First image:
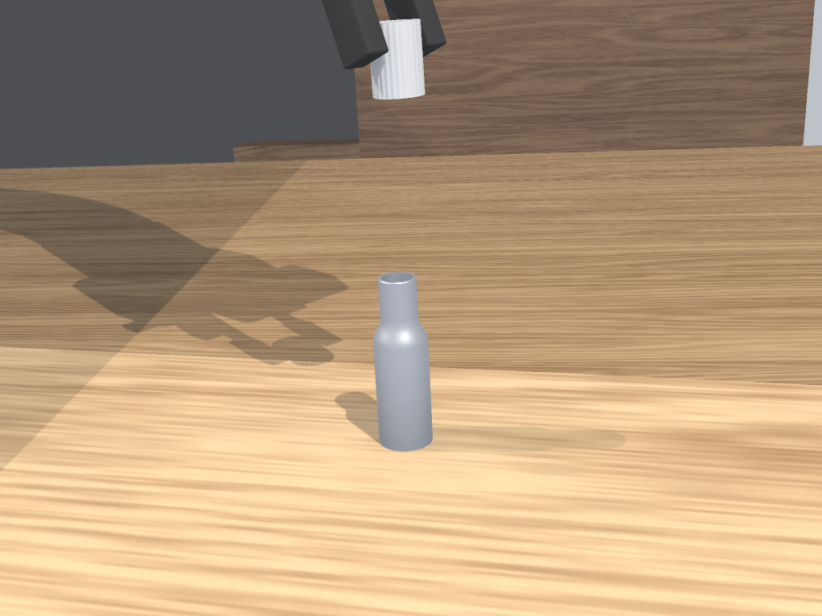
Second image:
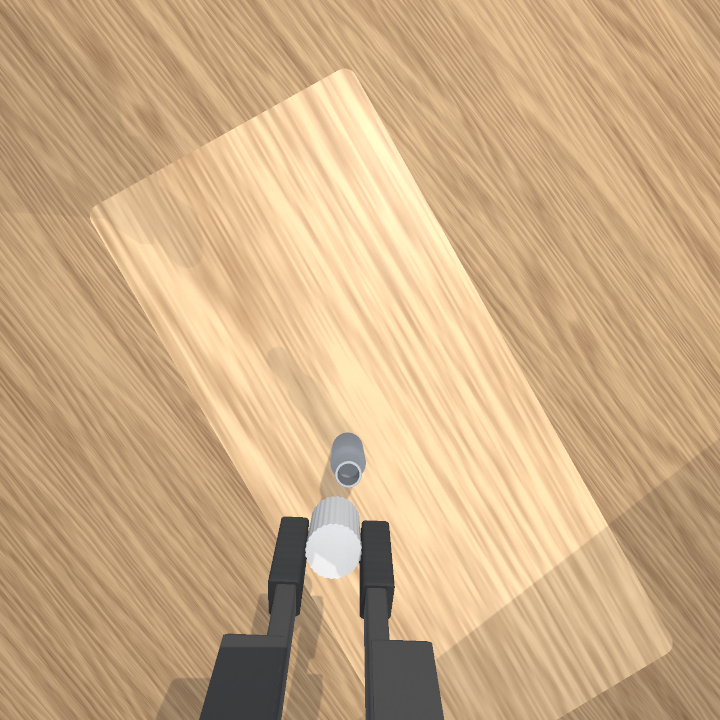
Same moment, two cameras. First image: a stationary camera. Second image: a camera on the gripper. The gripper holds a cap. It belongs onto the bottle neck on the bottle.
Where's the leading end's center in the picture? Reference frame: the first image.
(399, 95)
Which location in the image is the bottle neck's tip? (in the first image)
(397, 277)
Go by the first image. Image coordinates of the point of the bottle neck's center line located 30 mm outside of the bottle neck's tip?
(392, 199)
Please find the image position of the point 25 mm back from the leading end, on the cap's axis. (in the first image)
(393, 23)
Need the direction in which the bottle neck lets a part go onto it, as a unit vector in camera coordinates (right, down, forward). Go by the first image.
[0.05, 0.94, 0.34]
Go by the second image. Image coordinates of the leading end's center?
(335, 519)
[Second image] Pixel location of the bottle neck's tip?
(348, 474)
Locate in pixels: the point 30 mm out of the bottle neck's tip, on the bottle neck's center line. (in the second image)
(348, 491)
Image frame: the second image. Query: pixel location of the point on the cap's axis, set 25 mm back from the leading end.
(333, 550)
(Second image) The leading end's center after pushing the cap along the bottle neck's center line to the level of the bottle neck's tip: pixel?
(338, 473)
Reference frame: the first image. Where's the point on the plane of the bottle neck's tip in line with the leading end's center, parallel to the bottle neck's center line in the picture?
(408, 273)
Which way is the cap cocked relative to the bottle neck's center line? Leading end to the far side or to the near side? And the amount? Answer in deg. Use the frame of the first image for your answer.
Near side, 1°
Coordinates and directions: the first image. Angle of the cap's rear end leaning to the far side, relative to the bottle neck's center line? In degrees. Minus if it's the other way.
1
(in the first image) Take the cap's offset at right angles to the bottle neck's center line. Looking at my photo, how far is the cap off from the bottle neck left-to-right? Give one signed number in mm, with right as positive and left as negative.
+4.4 mm
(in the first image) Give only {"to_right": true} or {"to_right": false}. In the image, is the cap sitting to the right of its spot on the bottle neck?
{"to_right": true}
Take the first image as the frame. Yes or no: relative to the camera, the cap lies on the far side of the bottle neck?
Yes
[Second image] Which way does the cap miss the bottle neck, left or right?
left
